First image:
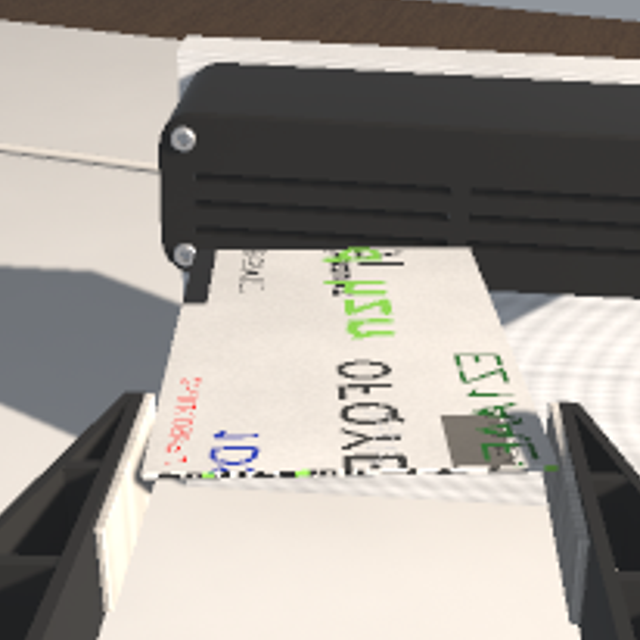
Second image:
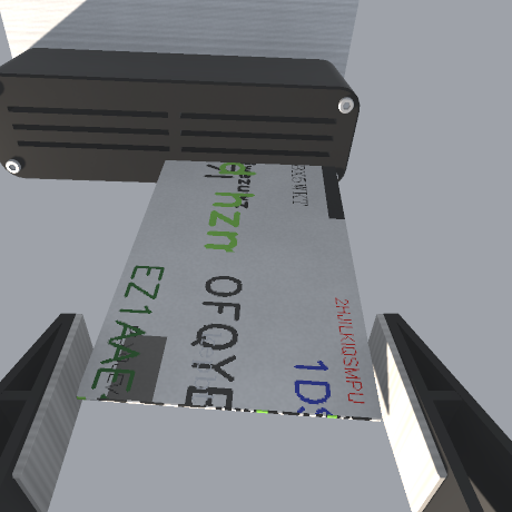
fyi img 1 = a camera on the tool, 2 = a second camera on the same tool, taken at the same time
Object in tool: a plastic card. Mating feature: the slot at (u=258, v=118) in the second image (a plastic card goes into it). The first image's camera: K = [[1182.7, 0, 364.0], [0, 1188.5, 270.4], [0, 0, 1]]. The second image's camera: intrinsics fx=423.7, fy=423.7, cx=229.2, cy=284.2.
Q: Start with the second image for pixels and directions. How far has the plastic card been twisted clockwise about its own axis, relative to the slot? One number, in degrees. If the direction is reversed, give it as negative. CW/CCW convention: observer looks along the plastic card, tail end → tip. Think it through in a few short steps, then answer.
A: Across its tip, its midline runs from [170, 161] to [330, 167]
Matched to the slot, that would run from [169, 158] to [329, 170]
So it's rolled about 2° anticlockwise
So: -2

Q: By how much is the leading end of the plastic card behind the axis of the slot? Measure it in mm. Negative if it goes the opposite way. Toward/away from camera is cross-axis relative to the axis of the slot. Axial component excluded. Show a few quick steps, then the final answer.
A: The second image: tip at [249, 164], slot at [258, 118]
The first image: tip at [333, 250], slot at [320, 236]
Let g be the gap along the axis, d the offset away from the second image's camera, and s the offset to the right in the second image
s ≈ -4.9 mm
In the second image it looks 12.9 mm out along the axis: 0.32 g + 0.94 d + 0.04 s = 12.9
In the first image it looks 2.4 mm out along the axis: 0.4 g - 0.87 d + 0.27 s = 2.4
Solving: g = 22.8 mm, d = 6.2 mm
So: 6.2

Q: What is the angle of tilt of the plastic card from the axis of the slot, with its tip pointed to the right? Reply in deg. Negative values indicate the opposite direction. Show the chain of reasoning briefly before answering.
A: Tip at [249, 164]
50 mm back along its center line: [239, 270]
If it were straight, that would be at [257, 257]
The difference has a component of 20.0 px to the left
At about 4.31 px/mm, that's 20.0 / 4.31 = 4.6 mm
Its tail end leans asin(4.6 / 50) = 5° that way, so its tip points to the right
So: 5

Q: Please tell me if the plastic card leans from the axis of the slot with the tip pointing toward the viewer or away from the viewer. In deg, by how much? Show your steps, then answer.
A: If it were straight, the plastic card would be seen about 24° from end-on
It's seen about 29° from end-on
Its tail end leans 29 - 24 = 5° away from the viewer, so its tip points toward the viewer
So: 5° toward
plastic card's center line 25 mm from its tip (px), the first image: [337, 297]
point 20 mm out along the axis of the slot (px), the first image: [314, 276]
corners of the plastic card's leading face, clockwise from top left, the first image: [202, 249], [462, 247], [462, 251], [202, 254]
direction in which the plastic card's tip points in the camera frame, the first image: [-0.05, -0.35, 0.94]
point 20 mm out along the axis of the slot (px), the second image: [262, 140]
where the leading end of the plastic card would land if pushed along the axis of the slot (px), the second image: [247, 137]
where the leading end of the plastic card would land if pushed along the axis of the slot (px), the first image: [338, 207]
